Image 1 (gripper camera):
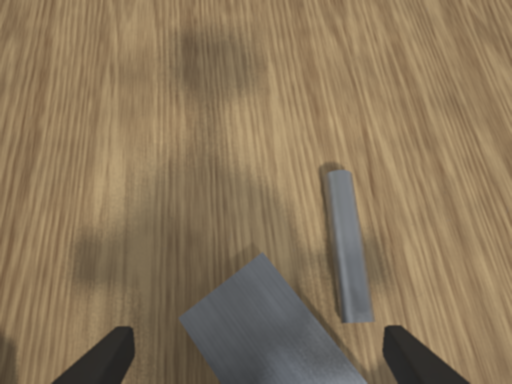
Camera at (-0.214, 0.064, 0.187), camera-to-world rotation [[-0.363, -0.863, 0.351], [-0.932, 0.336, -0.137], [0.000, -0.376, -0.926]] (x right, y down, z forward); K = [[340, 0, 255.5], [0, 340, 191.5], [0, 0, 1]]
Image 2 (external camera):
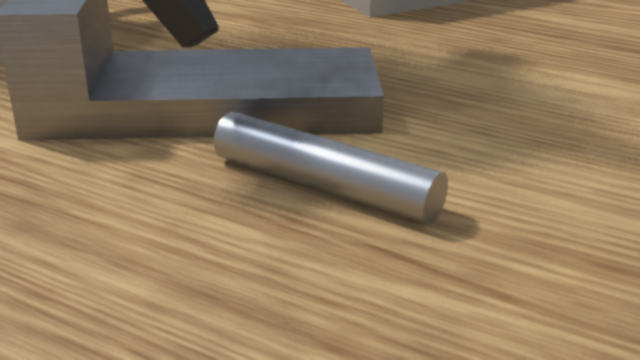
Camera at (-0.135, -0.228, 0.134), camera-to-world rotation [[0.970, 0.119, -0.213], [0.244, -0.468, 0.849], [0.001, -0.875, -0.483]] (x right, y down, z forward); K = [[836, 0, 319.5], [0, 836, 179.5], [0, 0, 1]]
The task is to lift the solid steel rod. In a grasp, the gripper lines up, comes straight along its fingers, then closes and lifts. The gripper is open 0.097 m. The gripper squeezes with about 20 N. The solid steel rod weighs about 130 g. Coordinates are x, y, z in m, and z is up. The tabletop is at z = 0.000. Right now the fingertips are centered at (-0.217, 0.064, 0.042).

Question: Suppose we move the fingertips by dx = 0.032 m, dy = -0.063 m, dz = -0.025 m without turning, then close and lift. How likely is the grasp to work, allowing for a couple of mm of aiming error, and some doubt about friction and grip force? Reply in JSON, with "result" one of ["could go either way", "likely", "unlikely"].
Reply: {"result": "could go either way"}

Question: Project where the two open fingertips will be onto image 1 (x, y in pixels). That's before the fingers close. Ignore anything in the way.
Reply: (255, 227) and (442, 226)

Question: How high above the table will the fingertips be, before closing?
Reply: 0.016 m

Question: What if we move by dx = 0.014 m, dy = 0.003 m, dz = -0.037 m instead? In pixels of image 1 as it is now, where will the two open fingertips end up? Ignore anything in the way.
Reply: (146, 313) and (338, 312)

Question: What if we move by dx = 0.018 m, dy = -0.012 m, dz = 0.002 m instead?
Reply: (150, 285) and (387, 284)
